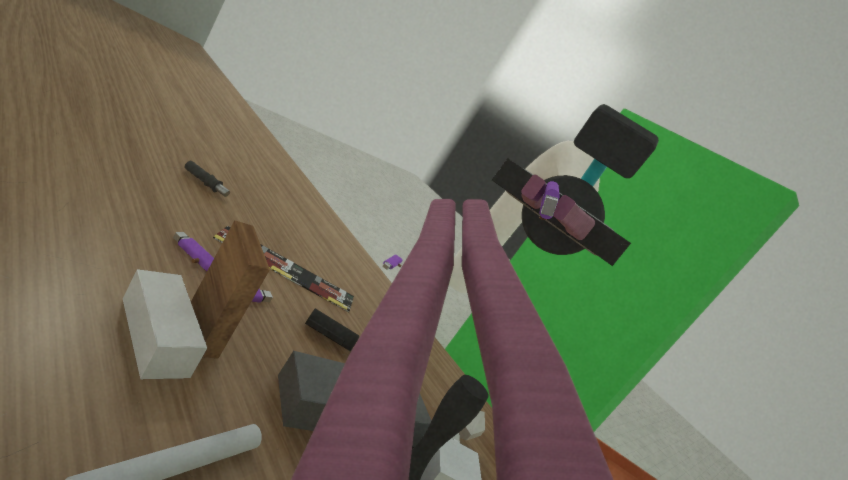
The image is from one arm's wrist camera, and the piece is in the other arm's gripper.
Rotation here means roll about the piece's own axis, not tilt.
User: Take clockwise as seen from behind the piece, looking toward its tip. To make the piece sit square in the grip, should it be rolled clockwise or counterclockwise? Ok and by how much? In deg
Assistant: 18° counterclockwise
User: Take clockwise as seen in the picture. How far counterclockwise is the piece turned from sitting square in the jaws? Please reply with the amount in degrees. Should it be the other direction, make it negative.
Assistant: 18
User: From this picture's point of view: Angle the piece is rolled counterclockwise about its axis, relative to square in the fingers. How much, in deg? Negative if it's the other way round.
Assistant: 18
